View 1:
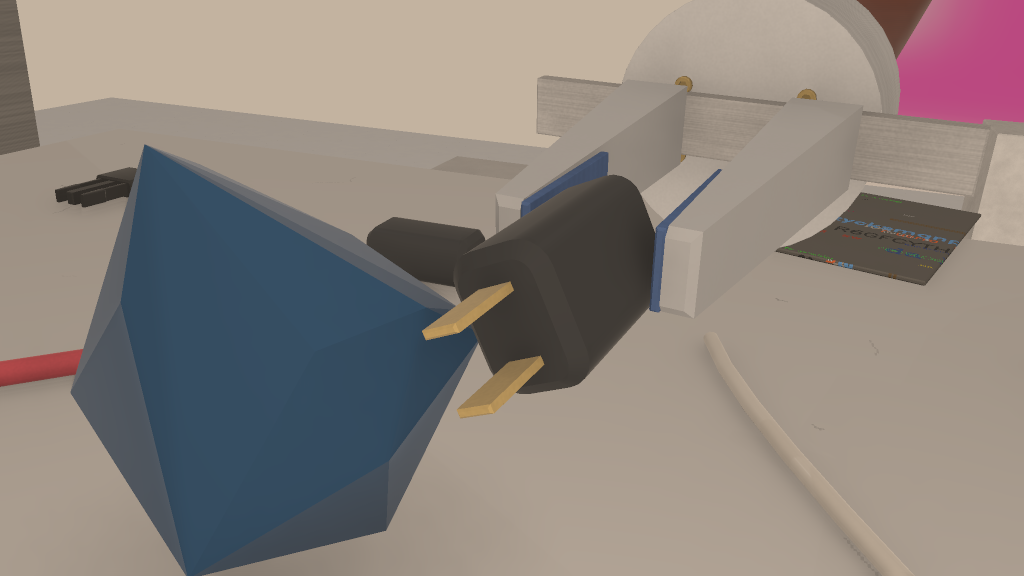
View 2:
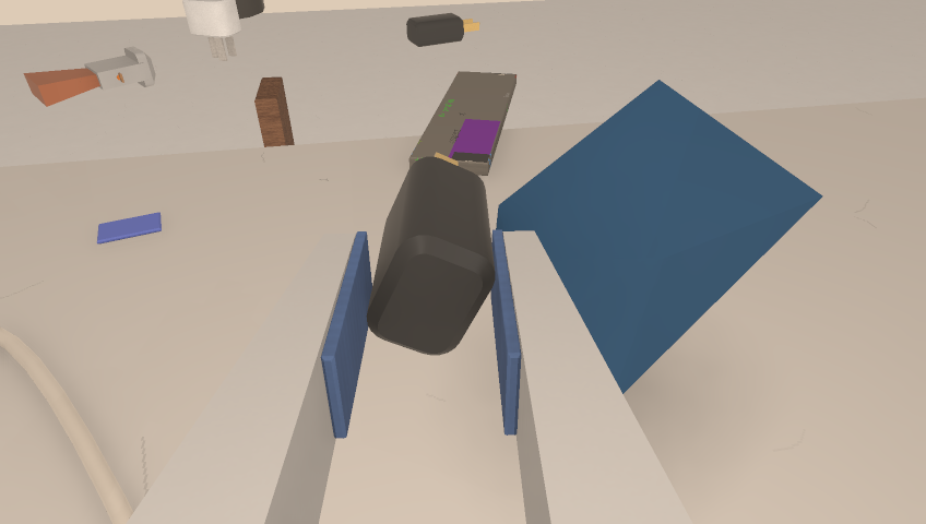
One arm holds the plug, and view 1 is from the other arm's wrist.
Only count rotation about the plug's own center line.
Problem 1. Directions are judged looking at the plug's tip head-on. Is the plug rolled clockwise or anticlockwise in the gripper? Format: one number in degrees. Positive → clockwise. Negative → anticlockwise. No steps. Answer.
-26
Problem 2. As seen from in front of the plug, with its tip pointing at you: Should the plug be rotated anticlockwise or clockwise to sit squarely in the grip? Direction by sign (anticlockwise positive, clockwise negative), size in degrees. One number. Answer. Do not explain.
-26
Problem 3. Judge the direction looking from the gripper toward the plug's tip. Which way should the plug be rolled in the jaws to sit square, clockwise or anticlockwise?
Anticlockwise
